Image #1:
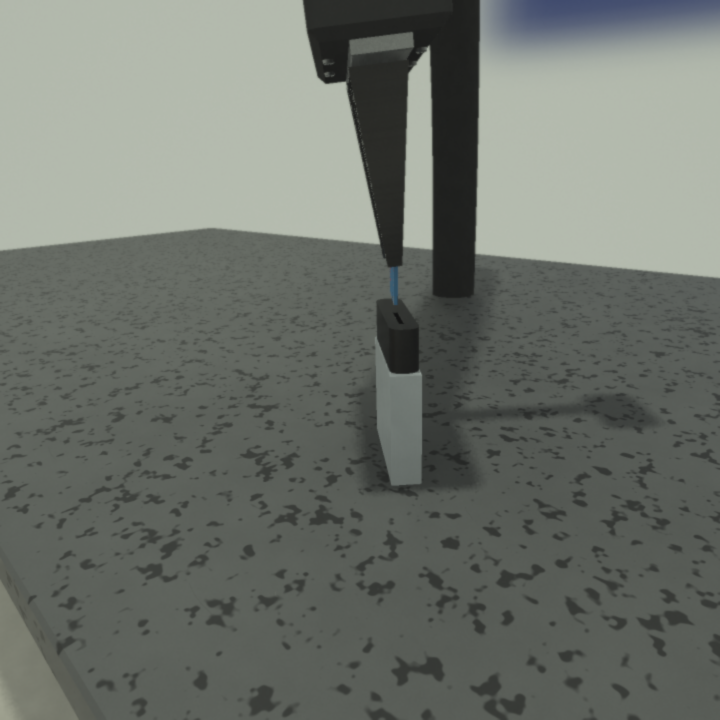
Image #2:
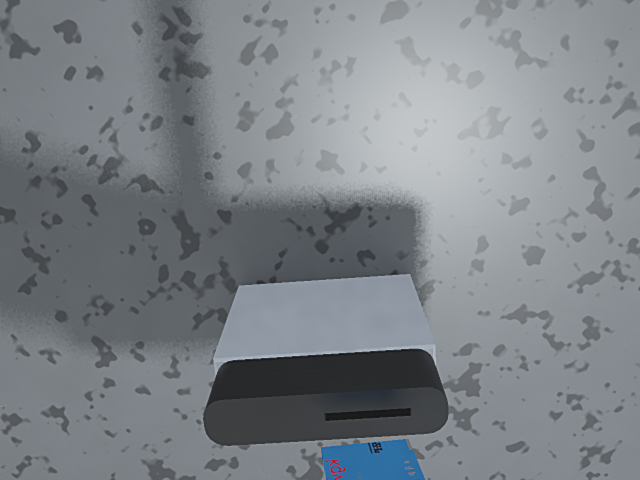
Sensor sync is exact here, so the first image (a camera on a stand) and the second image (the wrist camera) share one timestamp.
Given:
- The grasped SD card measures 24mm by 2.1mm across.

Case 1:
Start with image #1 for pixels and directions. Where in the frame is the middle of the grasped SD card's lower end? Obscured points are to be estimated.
[393, 297]
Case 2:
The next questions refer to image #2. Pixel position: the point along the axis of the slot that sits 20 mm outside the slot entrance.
[372, 459]
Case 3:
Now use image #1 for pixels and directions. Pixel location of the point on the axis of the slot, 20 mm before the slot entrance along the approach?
[398, 280]
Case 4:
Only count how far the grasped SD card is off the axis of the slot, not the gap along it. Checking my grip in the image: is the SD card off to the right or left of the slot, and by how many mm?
Left, 2.5 mm
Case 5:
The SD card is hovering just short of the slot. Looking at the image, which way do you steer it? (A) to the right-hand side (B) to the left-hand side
A
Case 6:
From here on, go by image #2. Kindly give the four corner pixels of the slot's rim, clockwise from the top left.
[325, 414], [410, 408], [410, 416], [325, 421]
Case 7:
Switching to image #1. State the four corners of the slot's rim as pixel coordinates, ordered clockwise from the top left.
[393, 312], [397, 312], [404, 323], [399, 324]
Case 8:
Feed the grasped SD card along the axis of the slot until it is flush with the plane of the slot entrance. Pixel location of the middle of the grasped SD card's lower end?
[393, 317]
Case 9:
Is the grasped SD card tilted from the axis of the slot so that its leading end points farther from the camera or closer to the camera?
farther
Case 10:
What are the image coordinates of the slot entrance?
[398, 317]
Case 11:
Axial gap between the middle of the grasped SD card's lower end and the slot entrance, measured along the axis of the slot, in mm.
10.9 mm
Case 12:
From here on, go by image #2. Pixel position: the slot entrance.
[367, 415]
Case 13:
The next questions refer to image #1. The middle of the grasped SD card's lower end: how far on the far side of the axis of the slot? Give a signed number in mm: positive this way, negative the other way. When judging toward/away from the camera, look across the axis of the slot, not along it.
1.3
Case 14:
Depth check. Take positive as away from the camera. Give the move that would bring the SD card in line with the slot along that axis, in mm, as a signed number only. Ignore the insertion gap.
-1.3
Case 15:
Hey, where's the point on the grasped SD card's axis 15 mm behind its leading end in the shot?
[393, 269]
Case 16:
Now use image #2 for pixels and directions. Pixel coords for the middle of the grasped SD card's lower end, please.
[364, 445]
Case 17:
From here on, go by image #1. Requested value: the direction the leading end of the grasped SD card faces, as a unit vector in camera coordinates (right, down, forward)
[0.02, 0.90, 0.44]
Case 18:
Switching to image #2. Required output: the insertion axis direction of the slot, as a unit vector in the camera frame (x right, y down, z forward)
[0.01, -0.30, 0.95]
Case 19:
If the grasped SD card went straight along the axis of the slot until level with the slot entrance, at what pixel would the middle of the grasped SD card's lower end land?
[362, 422]
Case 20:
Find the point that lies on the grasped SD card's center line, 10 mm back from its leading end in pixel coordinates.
[371, 469]
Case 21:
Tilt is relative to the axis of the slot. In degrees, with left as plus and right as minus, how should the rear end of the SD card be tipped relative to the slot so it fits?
+7°
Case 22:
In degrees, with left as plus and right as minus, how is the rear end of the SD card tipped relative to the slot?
-7°
